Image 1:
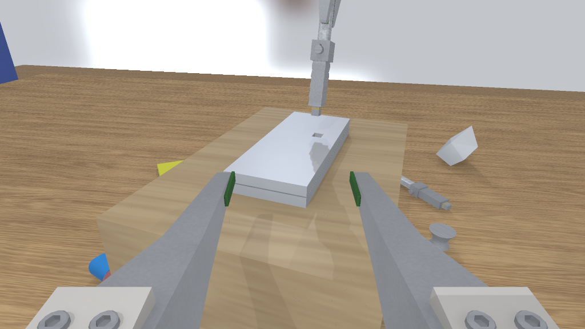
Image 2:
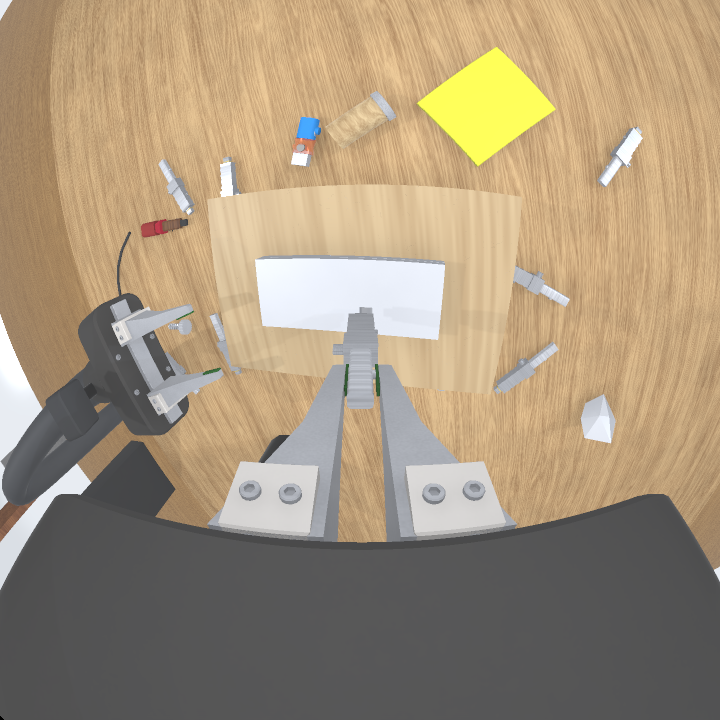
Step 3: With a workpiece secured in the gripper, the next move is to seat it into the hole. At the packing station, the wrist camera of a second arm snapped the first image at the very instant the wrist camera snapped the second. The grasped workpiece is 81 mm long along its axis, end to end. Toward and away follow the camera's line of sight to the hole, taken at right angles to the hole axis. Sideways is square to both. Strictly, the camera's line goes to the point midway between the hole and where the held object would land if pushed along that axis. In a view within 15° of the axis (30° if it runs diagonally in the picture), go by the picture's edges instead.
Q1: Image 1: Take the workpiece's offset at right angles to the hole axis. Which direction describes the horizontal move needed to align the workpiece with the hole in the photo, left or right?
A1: Right
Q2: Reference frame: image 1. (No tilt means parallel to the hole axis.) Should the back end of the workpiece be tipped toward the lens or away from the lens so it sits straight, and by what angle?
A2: Toward the lens, 11°
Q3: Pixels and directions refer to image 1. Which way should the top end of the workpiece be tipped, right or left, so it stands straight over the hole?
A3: It should be tipped left.
